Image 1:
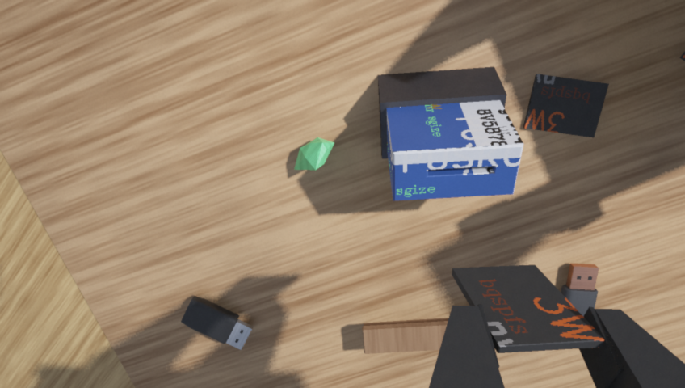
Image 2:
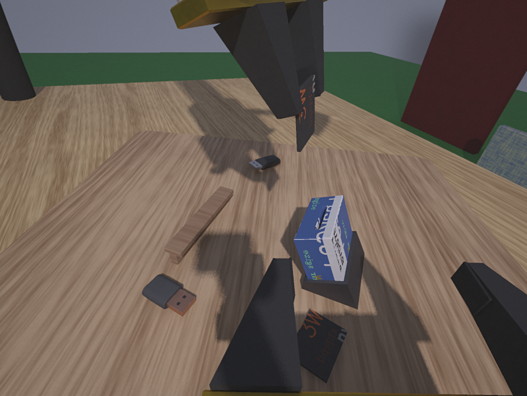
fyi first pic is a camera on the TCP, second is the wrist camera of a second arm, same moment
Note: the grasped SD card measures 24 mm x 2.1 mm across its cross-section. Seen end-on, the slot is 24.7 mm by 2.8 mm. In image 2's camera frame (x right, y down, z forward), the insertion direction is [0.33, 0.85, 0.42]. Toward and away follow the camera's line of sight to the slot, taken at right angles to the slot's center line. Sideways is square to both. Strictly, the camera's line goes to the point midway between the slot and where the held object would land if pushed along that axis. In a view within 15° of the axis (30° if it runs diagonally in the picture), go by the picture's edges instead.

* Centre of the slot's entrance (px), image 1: (461, 171)
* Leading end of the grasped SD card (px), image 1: (493, 269)
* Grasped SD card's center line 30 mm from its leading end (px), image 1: (547, 340)
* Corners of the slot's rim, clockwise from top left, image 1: (427, 170), (495, 166), (494, 172), (427, 176)
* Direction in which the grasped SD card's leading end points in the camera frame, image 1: [-0.10, -0.39, 0.92]
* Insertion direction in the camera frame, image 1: [0.01, -0.64, 0.77]
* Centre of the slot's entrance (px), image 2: (321, 216)
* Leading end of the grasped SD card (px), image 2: (306, 141)
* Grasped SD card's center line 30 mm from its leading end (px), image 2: (305, 86)
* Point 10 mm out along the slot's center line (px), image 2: (317, 203)
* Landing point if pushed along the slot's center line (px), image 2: (327, 215)
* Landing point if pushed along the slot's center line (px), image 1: (459, 164)

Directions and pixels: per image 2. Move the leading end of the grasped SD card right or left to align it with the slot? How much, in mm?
Left, 4 mm

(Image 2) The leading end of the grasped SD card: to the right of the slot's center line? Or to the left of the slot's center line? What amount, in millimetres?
Right, 4 mm

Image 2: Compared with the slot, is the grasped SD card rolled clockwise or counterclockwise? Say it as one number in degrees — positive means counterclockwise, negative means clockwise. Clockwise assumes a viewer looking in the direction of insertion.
-6

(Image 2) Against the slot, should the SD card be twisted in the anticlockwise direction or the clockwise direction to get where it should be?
anticlockwise

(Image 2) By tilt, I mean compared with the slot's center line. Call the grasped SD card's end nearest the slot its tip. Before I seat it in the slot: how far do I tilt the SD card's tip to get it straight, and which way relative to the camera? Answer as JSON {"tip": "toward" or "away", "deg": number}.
{"tip": "toward", "deg": 13}

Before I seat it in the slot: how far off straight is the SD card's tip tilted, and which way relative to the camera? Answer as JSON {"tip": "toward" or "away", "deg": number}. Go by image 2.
{"tip": "away", "deg": 13}

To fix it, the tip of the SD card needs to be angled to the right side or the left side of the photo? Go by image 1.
It needs to be angled to the right side.

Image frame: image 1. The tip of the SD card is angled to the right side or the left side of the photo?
It is angled to the left side.

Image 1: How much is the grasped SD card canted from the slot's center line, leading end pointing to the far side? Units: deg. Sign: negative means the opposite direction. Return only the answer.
13
